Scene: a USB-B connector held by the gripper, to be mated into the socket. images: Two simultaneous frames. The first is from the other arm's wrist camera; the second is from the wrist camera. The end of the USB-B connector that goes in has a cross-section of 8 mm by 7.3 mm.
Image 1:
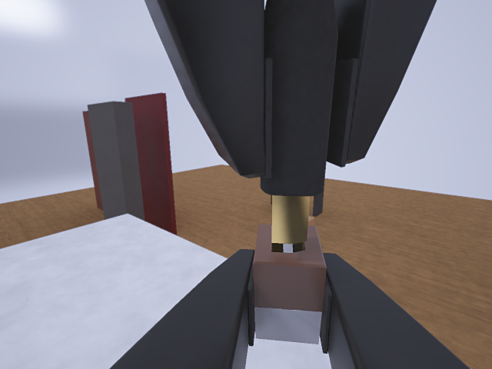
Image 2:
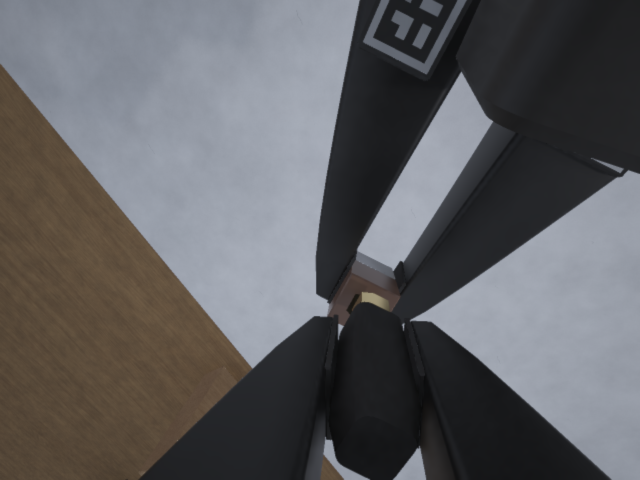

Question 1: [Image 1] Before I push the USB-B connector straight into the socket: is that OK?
No. Move the USB-B connector 3.4 mm farther from the camera. Then guide it straight in.

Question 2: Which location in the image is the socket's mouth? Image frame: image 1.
(287, 241)

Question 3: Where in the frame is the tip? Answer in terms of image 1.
(288, 234)

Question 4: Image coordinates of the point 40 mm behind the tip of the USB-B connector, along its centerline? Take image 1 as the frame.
(296, 24)

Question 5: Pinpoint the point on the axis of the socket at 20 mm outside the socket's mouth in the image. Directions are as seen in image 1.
(290, 162)

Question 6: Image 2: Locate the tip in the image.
(369, 306)

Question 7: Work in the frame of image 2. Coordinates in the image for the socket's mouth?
(362, 308)

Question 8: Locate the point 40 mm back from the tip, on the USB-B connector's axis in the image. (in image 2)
(374, 429)

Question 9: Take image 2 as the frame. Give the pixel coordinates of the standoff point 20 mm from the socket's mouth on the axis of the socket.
(364, 349)

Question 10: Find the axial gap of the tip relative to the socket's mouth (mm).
4.5 mm

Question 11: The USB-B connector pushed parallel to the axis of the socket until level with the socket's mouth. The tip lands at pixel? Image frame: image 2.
(368, 298)

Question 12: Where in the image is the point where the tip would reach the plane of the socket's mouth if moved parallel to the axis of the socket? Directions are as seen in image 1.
(288, 250)

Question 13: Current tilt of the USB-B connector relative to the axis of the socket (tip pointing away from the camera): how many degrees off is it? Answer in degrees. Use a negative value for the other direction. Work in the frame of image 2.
-1
